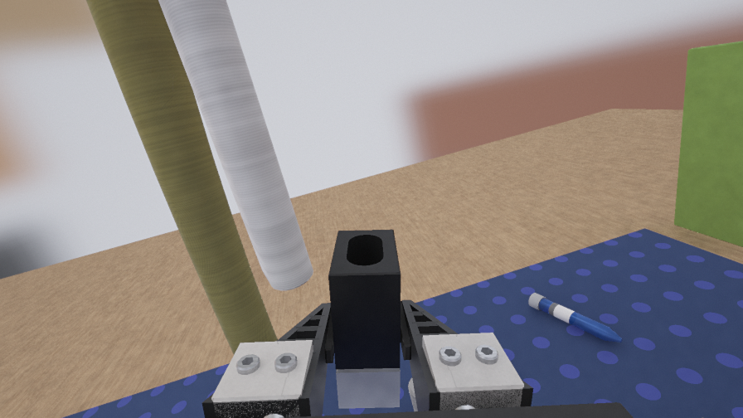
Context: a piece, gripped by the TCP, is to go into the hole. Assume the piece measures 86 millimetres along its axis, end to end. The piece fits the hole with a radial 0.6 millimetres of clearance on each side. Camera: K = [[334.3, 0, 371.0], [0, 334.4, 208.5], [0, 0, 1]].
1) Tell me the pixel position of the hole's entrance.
x=365, y=248
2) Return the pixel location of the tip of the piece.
x=287, y=271
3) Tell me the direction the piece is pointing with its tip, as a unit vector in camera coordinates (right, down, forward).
[0.21, 0.91, 0.35]
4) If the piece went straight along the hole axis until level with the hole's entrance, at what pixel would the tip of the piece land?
x=290, y=293
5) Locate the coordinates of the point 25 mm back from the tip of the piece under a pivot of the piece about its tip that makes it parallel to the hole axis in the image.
x=273, y=162
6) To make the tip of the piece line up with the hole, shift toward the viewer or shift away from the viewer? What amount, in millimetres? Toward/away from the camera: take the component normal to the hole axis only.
18.8 mm away
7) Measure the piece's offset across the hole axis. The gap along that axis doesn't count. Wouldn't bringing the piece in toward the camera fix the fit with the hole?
No
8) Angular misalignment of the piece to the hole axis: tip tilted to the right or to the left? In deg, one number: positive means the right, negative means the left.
10.9
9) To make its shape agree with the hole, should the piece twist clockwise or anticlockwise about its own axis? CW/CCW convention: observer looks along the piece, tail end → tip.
clockwise
